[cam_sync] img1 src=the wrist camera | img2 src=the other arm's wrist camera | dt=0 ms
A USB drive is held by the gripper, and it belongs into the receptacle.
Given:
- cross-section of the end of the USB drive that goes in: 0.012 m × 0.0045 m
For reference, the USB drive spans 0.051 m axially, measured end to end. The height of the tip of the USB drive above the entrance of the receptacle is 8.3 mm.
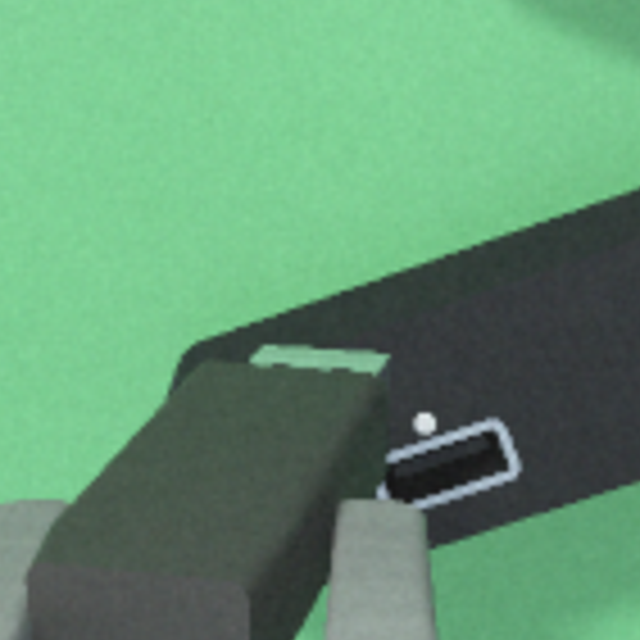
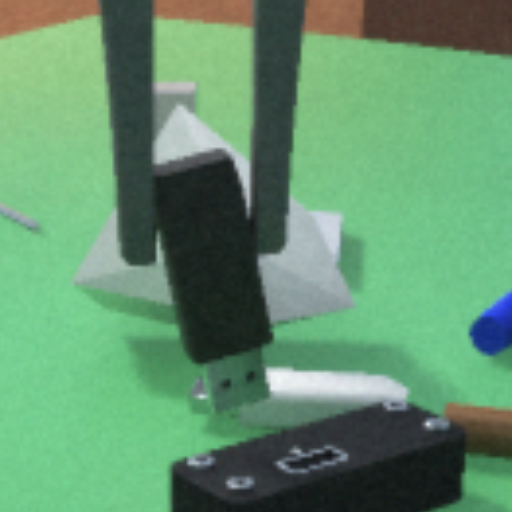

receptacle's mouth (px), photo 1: x=443, y=468
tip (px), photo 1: x=326, y=372
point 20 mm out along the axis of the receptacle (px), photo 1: x=447, y=563
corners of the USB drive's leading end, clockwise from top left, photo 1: x=262, y=344, x=391, y=353, x=391, y=400, x=263, y=390
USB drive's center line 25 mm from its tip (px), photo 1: x=249, y=479
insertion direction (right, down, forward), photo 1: [0.00, -0.40, 0.92]
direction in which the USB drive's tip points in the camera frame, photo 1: [0.20, -0.37, 0.91]
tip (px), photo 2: x=240, y=402
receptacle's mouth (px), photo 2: x=312, y=460
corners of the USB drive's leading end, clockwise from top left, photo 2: x=209, y=407, x=265, y=390, x=272, y=397, x=215, y=414
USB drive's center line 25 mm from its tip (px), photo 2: x=216, y=286
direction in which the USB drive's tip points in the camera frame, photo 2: [0.18, 0.88, 0.45]
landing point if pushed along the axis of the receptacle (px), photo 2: x=240, y=441
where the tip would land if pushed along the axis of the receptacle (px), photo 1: x=330, y=339
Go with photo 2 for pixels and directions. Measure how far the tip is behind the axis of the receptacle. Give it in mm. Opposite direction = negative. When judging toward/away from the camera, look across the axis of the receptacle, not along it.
9.5
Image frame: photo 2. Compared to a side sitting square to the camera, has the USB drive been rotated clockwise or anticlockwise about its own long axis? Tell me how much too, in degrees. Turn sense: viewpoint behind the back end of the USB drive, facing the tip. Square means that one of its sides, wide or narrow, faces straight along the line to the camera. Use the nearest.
Unclear from this view: somewhere between 12° clockwise and 19° anticlockwise. A closer look or another angle would help.
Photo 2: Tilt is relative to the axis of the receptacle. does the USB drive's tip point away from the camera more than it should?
yes
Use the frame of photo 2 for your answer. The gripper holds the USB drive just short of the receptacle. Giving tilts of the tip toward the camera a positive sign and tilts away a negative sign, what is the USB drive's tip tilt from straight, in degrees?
-2°
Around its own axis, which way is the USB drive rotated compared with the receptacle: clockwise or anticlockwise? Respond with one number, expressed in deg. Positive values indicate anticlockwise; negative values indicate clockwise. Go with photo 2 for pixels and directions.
-20
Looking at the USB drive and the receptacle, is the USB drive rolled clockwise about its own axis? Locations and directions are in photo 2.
yes
